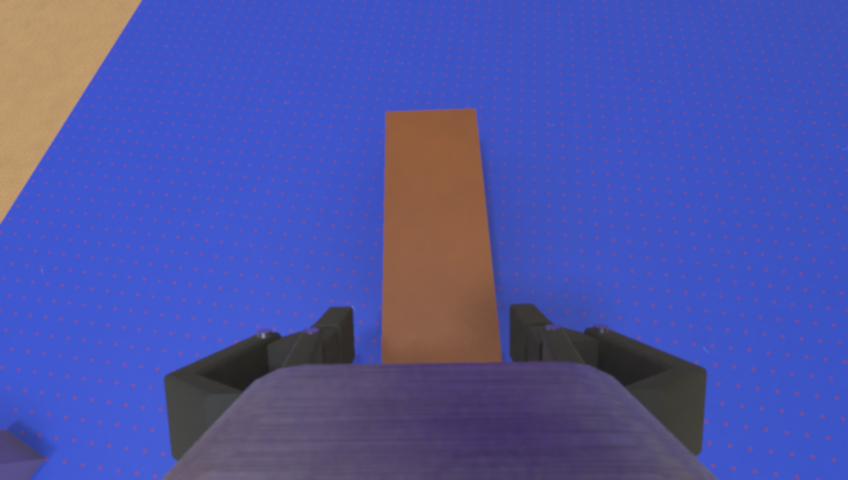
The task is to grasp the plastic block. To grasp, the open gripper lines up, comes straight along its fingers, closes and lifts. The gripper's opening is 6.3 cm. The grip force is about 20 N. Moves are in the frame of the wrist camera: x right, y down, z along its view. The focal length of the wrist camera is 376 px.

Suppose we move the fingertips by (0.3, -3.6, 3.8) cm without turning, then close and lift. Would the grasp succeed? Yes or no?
Yes

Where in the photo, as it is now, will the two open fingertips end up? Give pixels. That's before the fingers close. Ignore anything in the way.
(373, 243) and (497, 241)

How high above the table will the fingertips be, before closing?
3.0 cm

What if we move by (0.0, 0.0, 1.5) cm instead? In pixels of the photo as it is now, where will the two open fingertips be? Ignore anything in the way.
(360, 324) and (501, 322)

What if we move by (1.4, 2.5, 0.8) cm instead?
(390, 386) and (537, 385)

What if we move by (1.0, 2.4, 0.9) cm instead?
(380, 384) and (527, 382)

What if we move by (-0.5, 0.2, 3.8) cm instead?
(358, 318) and (482, 316)

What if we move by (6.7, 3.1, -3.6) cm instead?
(546, 461) and (751, 459)

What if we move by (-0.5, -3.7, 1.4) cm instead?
(349, 242) and (491, 239)

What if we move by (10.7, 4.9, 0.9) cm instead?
(606, 440) and (754, 439)

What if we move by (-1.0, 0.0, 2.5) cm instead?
(342, 320) and (475, 318)
